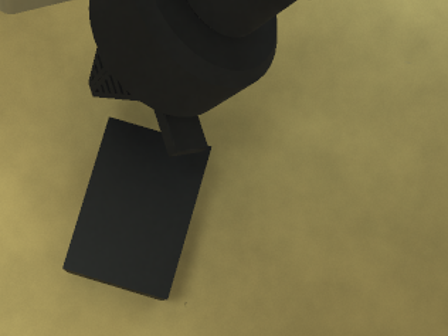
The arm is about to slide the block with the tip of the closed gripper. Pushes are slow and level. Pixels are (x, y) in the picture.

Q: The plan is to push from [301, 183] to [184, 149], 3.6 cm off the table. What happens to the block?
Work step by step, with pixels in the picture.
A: In the picture, it goes mostly left.
The center of mass is at [135, 212].
The push's line passes above the center of mass.
Pushing left, above the center of mass, turns it counterclockwise.
Answer: It slides, and turns counterclockwise by about 15° (seen from above).
